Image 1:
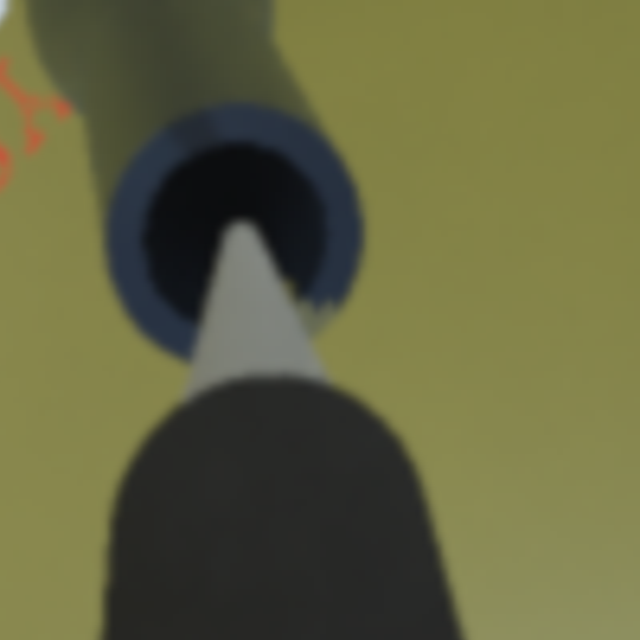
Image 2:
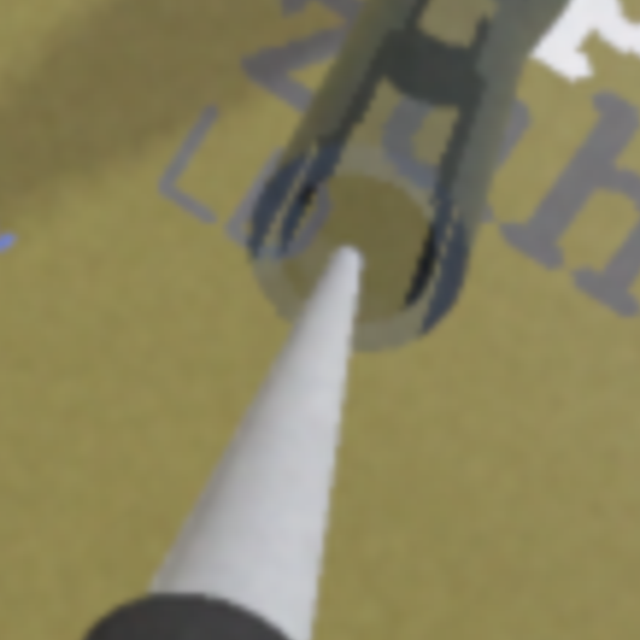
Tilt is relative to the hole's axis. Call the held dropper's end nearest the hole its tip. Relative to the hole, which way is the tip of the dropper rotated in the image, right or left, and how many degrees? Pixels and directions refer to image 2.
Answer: Left, 2 degrees

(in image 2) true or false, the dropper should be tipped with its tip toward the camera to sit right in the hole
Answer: false
